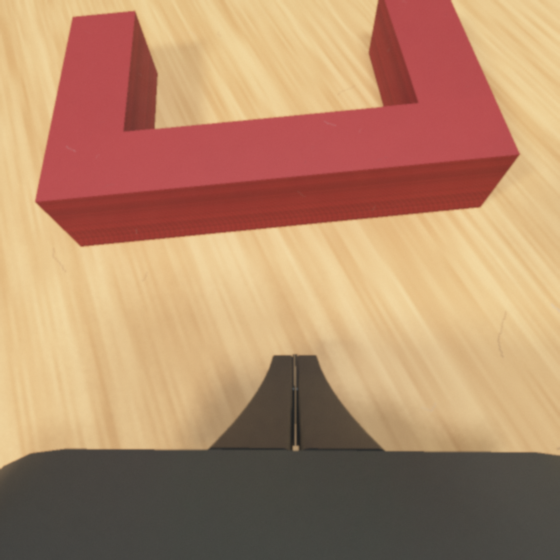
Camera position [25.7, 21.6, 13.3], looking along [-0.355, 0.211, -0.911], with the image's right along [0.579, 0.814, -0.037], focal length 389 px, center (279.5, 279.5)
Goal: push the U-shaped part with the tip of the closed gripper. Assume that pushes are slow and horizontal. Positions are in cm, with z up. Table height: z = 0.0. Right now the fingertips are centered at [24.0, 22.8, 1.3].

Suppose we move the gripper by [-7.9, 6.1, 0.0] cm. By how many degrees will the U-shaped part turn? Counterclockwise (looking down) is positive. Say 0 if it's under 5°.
9
